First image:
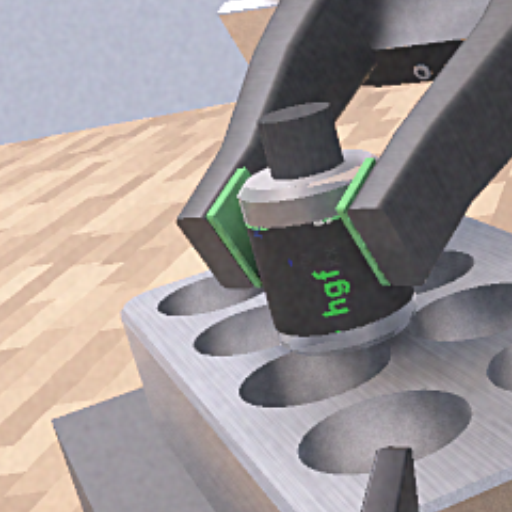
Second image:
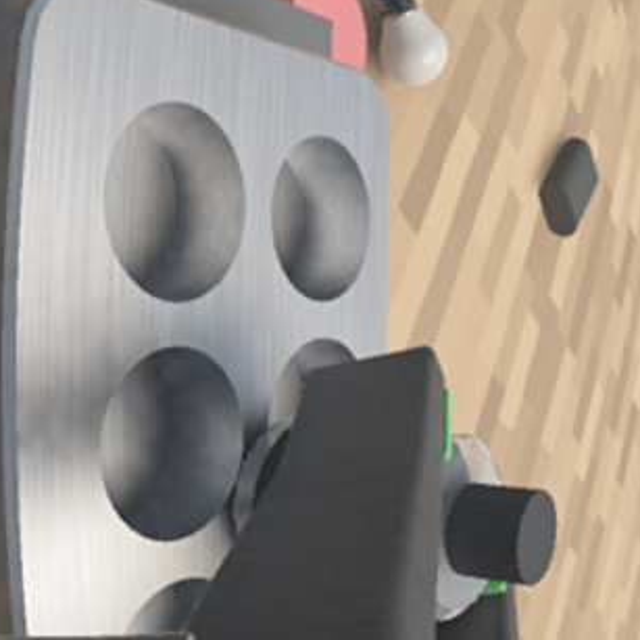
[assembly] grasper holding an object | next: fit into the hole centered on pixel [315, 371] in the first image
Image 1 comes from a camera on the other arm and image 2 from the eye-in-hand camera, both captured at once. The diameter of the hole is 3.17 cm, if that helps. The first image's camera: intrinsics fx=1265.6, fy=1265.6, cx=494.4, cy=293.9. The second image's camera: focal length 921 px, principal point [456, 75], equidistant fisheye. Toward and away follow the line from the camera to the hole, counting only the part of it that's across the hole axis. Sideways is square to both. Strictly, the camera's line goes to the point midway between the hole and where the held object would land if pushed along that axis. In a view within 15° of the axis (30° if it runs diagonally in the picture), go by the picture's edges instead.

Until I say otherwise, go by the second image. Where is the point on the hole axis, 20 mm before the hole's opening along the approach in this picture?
[413, 430]
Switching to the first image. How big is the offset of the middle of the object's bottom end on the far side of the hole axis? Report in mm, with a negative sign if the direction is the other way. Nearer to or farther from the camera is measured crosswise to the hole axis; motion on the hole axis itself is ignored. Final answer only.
16
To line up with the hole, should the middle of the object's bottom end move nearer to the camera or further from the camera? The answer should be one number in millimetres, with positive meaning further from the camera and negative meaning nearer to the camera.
-16
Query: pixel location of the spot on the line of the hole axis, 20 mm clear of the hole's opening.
[290, 281]
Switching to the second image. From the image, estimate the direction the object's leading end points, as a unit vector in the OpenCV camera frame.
[-0.88, 0.10, 0.47]
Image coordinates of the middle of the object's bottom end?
[284, 497]
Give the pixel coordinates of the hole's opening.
[322, 419]
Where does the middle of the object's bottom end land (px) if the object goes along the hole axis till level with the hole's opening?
[279, 496]
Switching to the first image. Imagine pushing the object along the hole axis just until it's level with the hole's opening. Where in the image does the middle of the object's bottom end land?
[351, 335]
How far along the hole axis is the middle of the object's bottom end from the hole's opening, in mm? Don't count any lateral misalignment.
1 mm
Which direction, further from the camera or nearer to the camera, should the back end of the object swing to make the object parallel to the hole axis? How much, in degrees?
0°
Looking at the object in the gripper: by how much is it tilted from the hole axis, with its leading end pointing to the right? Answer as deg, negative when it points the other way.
0
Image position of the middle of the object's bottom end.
[350, 330]
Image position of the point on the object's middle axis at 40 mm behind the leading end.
[304, 152]
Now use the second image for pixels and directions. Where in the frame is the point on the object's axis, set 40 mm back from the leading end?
[487, 531]
